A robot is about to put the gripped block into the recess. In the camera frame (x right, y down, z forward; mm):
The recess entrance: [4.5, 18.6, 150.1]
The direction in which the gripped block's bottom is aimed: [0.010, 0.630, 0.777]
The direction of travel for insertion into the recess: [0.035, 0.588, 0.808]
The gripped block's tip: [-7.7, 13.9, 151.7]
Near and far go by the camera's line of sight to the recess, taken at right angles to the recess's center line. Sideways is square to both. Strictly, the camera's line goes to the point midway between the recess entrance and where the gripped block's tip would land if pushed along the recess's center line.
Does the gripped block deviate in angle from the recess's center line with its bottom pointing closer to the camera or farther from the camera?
closer
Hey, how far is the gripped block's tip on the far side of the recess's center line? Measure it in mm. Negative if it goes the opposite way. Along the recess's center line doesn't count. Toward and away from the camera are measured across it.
5.7
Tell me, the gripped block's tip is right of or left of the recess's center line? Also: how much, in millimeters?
11.7 mm left
